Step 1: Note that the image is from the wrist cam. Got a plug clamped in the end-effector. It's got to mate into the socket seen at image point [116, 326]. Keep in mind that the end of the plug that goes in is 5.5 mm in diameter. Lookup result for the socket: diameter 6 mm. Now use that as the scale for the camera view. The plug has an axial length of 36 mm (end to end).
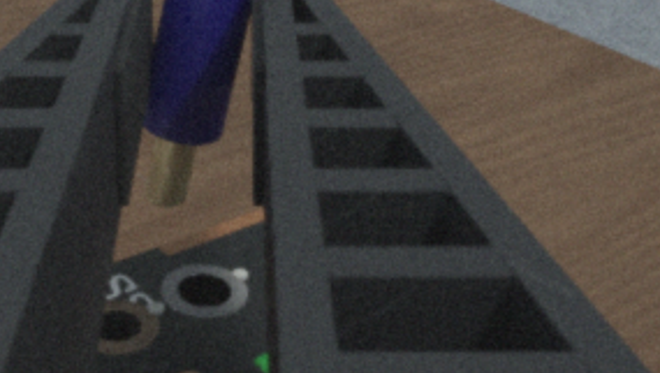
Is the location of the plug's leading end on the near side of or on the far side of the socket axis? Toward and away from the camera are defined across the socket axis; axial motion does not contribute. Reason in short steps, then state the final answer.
Lower end at (163, 200), socket at (116, 326)
Gap along the axis ≈ 9.6 mm
Pushed straight in, it lands at (160, 264)
Its miss has a component of 62.5 px to the far side
Scale that way ≈ 4.84 px/mm
Offset = 62.5 / 4.84 = 12.9 mm
Answer: far side
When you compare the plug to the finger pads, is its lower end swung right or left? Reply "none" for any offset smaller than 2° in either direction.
left
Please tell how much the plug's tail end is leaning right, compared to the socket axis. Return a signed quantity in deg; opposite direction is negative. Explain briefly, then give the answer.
Lower end at (163, 200)
20 mm back along its center line: (195, 60)
If it were straight, that would be at (172, 58)
The difference has a component of 22.9 px right
At about 7.94 px/mm, that's 22.9 / 7.94 = 2.9 mm
Its tail end leans asin(2.9 / 20) = 8° that way, so its lower end points left
Answer: 8
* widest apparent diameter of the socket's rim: 49 px
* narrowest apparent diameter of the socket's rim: 31 px
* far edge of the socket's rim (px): (118, 310)
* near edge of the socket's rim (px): (115, 342)
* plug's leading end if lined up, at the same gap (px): (120, 256)
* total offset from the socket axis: 13.8 mm
